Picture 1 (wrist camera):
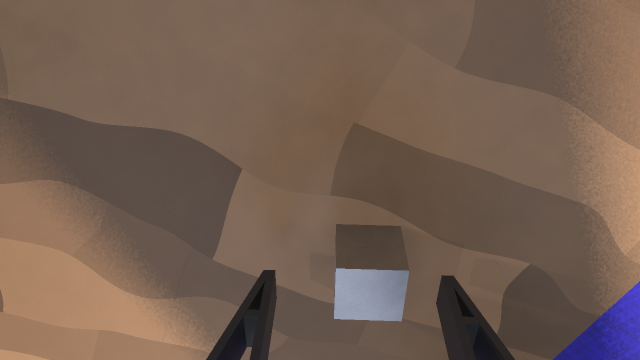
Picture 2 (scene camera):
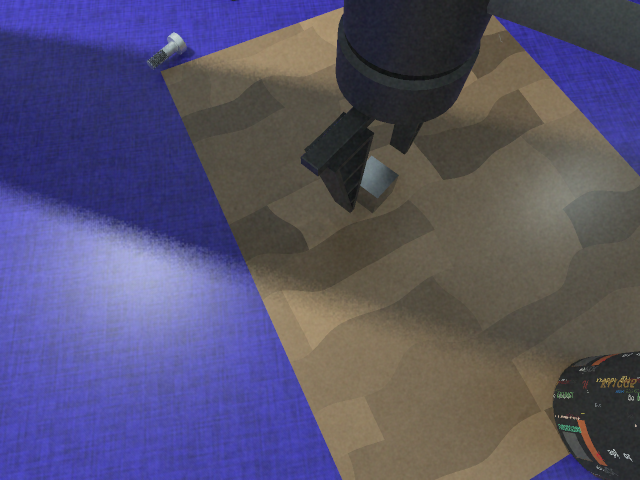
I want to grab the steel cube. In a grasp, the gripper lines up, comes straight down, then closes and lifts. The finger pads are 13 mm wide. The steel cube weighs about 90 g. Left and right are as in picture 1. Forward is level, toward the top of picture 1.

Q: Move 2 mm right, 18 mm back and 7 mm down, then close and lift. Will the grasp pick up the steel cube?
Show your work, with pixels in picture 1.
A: Open fingertips: [286, 306] and [434, 310]
Their height above the table: 8 mm
Way in: clear.
Between the pads: nothing. They close 4 mm to the side of it.
Answer: No.

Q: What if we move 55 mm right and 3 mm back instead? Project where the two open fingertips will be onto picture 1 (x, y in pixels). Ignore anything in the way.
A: [436, 295] and [600, 300]

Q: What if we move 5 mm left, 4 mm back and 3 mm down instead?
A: [262, 285] and [420, 290]
